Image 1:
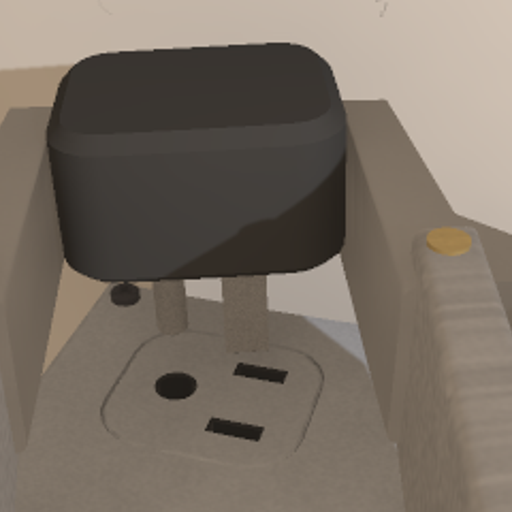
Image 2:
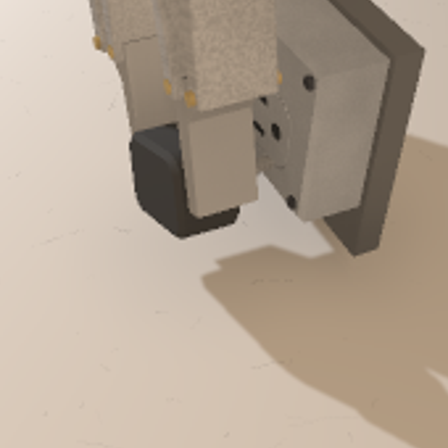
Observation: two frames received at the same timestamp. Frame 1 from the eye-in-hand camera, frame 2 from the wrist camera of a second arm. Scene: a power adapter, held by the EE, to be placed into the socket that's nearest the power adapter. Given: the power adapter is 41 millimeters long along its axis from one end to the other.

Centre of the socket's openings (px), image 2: [267, 121]
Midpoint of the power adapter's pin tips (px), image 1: [211, 325]
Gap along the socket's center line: 3.4 mm
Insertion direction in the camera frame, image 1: [0.02, 0.92, 0.39]
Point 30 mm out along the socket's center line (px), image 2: [186, 143]
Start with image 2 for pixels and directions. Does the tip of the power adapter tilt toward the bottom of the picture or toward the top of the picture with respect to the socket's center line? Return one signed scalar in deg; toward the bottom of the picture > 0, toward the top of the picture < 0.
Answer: 1
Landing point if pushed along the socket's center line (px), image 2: [270, 154]
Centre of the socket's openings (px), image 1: [214, 393]
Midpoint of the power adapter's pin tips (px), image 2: [261, 157]
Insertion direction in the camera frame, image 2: [0.90, -0.28, 0.34]
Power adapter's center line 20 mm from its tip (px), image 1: [203, 216]
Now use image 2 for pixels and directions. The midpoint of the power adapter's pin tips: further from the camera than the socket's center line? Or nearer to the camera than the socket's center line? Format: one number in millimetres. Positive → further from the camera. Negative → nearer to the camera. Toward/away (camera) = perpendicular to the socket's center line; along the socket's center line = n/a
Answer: 4.6
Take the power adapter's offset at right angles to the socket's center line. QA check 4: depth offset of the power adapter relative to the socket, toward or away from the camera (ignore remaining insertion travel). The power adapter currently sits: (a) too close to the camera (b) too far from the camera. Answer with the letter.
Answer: b
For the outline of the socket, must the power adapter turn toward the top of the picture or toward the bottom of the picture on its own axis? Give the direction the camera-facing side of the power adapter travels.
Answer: Down
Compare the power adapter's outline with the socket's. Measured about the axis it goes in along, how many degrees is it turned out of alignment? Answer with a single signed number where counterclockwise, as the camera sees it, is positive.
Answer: +20 degrees
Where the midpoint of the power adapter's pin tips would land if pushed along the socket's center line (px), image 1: [212, 342]
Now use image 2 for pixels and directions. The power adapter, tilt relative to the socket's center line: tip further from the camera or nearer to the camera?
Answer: Further
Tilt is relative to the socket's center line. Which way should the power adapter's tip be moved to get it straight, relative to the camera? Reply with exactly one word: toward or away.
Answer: toward
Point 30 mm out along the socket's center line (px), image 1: [207, 218]
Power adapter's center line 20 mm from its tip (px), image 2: [209, 171]
